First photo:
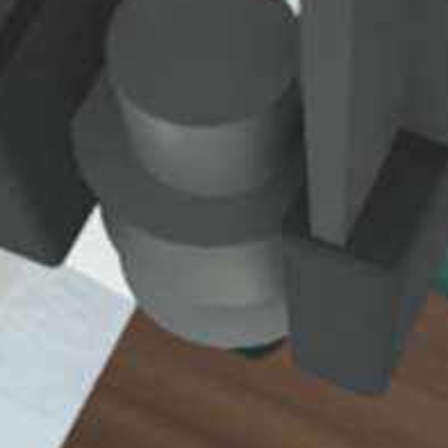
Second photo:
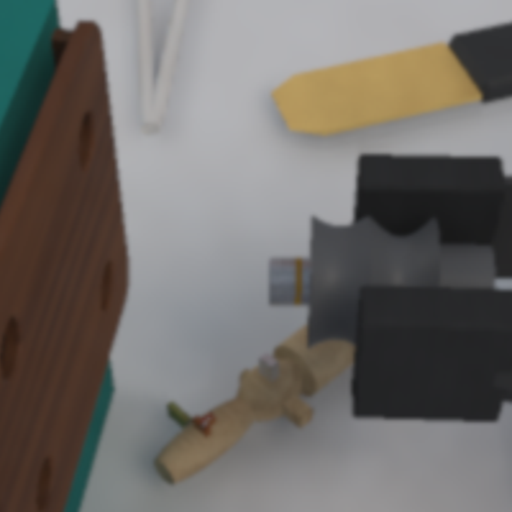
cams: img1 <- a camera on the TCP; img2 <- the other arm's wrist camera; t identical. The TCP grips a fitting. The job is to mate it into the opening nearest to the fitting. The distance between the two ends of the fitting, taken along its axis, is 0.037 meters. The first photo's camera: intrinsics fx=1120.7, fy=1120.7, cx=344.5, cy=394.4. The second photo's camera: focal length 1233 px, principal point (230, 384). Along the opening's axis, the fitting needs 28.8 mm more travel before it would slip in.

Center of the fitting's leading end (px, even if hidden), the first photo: (240, 269)
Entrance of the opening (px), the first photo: (255, 323)
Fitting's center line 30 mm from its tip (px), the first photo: (213, 101)
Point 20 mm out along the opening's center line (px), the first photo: (264, 261)
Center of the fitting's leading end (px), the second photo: (269, 281)
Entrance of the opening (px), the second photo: (107, 287)
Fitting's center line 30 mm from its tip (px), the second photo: (444, 285)
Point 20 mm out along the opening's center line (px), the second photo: (218, 300)
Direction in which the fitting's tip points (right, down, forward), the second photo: [-1.00, -0.03, 0.05]
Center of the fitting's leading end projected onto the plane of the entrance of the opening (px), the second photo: (105, 262)
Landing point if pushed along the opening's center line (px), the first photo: (231, 357)
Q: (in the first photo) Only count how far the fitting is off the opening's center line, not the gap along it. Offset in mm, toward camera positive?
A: 5.1 mm
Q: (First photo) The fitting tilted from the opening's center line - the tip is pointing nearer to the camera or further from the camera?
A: Nearer
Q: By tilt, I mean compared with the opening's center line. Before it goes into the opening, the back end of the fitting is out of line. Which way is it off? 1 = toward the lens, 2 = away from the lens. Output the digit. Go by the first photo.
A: 2
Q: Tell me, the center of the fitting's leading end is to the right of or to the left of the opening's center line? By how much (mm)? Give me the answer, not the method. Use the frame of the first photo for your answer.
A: Left, 2.5 mm
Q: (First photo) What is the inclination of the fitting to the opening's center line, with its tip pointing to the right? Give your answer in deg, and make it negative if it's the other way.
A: 6
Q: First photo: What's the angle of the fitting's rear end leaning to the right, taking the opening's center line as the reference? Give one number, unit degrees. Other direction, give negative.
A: -6
